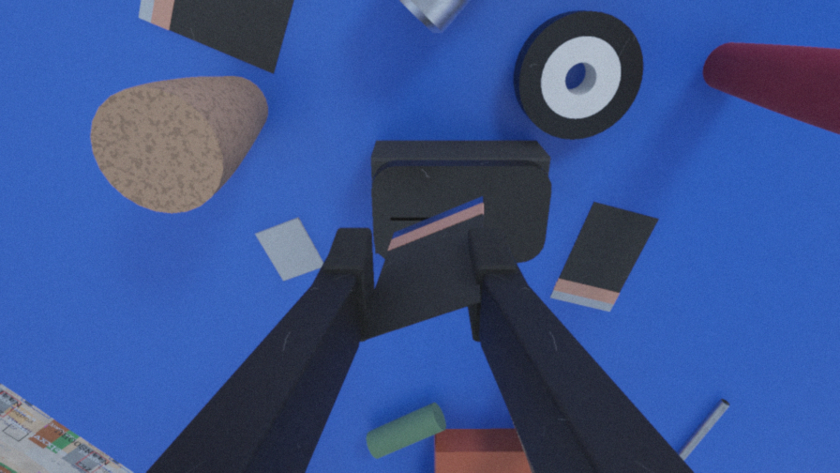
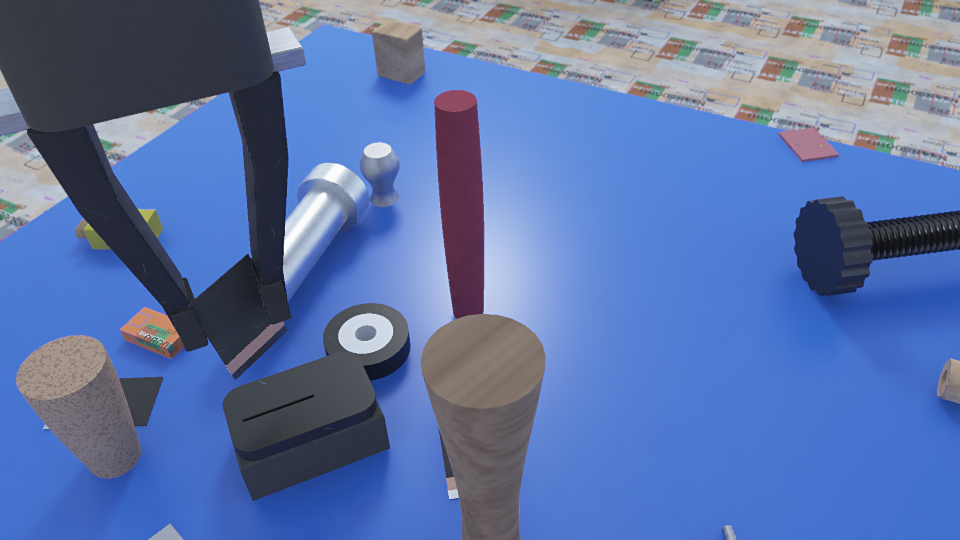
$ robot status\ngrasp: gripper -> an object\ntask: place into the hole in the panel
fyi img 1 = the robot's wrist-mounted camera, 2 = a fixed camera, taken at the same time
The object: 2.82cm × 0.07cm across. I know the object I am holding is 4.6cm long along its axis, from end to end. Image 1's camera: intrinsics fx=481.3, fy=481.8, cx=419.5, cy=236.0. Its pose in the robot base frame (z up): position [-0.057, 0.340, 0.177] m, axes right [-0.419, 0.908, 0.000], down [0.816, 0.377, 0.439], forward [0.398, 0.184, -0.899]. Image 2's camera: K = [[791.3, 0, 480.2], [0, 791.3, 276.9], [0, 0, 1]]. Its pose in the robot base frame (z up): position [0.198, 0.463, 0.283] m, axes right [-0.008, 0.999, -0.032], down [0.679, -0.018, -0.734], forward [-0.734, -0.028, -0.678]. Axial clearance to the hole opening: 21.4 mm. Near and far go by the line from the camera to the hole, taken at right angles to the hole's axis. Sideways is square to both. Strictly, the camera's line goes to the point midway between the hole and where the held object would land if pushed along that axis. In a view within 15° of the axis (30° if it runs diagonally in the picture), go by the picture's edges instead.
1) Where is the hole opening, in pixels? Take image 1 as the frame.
[434, 219]
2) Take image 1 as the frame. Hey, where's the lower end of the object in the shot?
[437, 216]
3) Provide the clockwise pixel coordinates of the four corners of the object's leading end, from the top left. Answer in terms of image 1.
[395, 231], [481, 196], [482, 198], [396, 233]
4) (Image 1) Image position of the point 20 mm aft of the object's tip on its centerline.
[429, 253]
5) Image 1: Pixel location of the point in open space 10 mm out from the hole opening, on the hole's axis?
[434, 232]
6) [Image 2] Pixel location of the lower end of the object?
[261, 354]
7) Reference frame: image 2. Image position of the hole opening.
[278, 407]
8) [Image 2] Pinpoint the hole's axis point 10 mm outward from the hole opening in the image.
[273, 392]
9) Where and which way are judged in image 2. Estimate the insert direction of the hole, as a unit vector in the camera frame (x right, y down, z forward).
[0.03, 0.73, 0.68]
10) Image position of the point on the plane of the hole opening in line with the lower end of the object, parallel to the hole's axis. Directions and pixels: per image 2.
[272, 389]
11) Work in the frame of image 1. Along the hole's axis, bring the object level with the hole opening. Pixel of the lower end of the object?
[435, 189]
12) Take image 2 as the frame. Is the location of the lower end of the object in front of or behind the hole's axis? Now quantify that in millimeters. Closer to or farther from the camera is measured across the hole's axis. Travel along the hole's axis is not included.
behind, 11 mm
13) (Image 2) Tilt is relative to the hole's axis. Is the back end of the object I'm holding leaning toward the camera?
Yes.
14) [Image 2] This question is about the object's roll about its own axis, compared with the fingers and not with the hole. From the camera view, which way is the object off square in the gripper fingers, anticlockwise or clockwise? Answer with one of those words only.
anticlockwise
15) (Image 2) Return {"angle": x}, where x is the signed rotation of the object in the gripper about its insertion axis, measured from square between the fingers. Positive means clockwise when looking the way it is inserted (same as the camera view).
{"angle": -28}
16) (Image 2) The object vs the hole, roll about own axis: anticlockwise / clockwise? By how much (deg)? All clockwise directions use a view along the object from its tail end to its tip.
anticlockwise, 28°
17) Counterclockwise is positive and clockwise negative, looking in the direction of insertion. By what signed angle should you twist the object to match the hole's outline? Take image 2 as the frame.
-28°
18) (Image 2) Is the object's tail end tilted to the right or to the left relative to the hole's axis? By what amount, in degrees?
left, 7°
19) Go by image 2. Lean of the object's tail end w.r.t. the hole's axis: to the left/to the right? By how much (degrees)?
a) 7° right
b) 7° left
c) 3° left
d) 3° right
b
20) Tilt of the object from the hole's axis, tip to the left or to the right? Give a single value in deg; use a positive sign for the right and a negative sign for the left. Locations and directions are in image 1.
8
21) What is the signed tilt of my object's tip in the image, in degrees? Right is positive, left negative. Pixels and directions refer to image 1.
8°
